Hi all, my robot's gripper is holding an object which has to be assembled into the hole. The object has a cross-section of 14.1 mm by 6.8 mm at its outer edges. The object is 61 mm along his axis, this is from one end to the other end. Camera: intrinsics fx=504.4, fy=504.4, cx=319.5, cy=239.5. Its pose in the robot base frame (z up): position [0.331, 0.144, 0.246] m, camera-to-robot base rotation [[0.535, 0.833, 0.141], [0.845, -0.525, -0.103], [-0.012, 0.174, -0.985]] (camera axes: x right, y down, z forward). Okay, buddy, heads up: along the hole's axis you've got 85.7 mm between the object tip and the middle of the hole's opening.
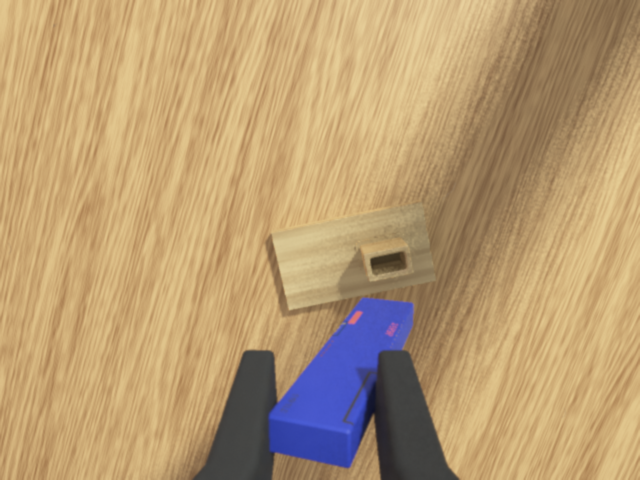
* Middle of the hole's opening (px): (388,264)
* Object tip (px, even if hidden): (387,311)
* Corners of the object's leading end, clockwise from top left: (363,298), (412,303), (411,324), (362,319)
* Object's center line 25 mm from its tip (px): (363,349)
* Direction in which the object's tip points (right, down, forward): [0.33, -0.21, 0.92]
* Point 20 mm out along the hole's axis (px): (394,275)
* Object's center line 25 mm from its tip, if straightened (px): (400,347)
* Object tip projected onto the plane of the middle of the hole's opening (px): (363,249)
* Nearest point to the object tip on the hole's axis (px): (427,333)
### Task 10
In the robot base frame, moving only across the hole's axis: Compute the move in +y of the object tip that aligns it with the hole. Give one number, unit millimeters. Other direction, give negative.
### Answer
6
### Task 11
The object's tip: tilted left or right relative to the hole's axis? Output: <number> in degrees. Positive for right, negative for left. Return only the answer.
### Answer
19
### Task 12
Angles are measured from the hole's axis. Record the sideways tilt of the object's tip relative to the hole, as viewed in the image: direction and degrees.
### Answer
Right, 19°
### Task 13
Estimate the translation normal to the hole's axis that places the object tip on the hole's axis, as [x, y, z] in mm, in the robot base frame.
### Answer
[11.2, 5.9, 0.0]
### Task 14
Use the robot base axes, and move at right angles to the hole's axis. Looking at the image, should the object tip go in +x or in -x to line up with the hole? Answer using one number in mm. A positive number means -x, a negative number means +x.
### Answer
-11
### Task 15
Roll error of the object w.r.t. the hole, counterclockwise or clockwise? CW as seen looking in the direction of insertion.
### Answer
Clockwise
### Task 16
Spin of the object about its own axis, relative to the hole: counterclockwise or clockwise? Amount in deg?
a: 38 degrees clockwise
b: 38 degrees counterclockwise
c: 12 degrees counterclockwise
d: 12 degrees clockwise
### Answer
d
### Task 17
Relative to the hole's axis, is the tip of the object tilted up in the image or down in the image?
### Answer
Up
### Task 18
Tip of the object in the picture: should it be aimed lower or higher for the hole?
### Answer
lower
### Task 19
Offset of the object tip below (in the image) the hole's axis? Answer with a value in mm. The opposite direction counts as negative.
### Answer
-6
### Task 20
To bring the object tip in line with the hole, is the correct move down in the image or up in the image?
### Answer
Down
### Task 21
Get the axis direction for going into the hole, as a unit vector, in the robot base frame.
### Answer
[0.00, 0.00, -1.00]
